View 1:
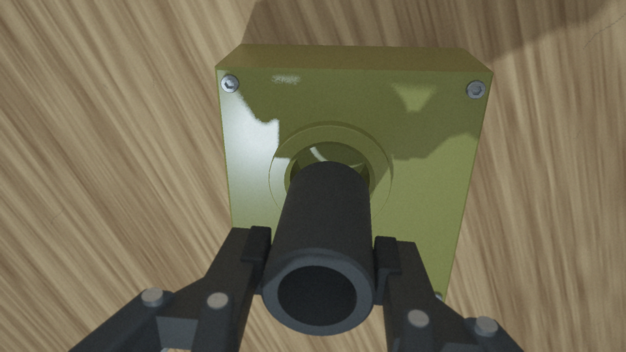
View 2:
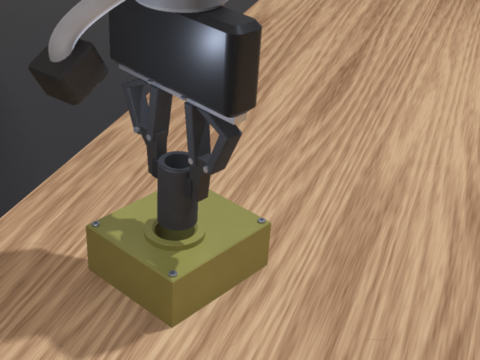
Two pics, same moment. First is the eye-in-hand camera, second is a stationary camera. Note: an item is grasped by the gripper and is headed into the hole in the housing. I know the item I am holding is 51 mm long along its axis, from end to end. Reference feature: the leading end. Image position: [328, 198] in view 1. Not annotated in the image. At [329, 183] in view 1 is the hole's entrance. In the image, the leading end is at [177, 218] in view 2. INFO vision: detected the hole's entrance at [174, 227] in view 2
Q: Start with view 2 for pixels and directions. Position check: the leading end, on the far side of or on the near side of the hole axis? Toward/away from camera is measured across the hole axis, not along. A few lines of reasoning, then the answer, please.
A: View 2: leading end at [177, 218], hole at [174, 227]
View 1: leading end at [328, 198], hole at [329, 183]
Let g be the gap along the axis, d the offset away from view 2's camera, and s the offset to the right in view 2
s ≈ 1.8 mm
In view 2 it looks 6.5 mm out along the axis: 0.82 g + 0.57 d = 6.5
In view 1 it looks 0.0 mm across the axis (right is positive): 0.74 d - 0.68 s = 0.0
Solving: g = 6.8 mm, d = 1.7 mm
Final answer: Far side
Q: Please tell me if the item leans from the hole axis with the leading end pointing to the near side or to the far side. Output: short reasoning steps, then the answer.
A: Leading end at [177, 218]
50 mm back along its center line: [178, 162]
If it were straight, that would be at [178, 161]
The difference has a component of 1.0 px to the near side
At about 0.69 px/mm, that's 1.0 / 0.69 = 1.4 mm
Its rear end leans asin(1.4 / 50) = 2° that way, so its leading end points to the far side
Final answer: Far side
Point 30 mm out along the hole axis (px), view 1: [326, 229]
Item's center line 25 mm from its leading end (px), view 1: [323, 238]
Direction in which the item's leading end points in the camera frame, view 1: [0.09, -0.46, 0.88]
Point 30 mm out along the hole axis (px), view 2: [175, 193]
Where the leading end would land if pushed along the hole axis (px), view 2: [177, 226]
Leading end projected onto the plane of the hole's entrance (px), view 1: [329, 189]
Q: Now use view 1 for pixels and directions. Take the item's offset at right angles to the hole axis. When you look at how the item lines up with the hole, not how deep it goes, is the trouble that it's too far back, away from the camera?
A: Yes
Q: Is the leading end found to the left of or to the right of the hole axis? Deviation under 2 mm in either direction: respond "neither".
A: neither
